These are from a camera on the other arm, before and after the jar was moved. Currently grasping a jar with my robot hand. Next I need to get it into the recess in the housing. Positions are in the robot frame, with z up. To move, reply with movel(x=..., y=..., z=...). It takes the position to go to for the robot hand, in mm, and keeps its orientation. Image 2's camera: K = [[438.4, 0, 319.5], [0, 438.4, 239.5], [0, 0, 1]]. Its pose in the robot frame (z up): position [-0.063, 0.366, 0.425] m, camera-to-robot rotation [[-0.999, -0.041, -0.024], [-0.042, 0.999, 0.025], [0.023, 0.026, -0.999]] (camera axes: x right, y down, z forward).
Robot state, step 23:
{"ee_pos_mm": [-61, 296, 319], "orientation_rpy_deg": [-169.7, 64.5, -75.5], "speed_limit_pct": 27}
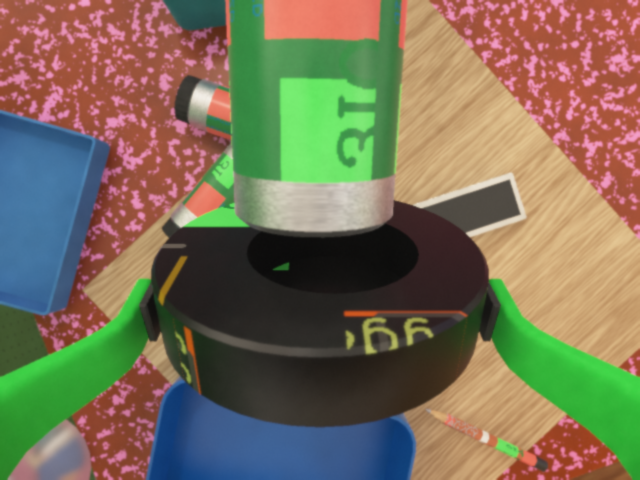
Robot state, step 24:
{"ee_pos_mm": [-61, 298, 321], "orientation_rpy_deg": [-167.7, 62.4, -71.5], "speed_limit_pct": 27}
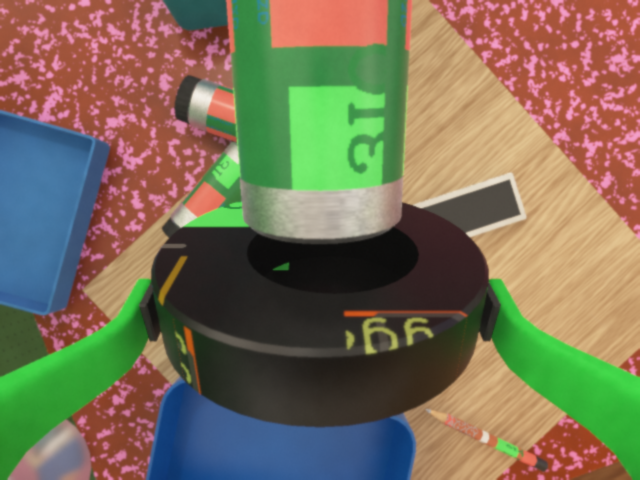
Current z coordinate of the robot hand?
321

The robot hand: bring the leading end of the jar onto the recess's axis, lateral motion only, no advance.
movel(x=-64, y=297, z=318)

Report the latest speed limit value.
27%

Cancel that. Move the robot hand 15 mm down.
movel(x=-61, y=298, z=306)
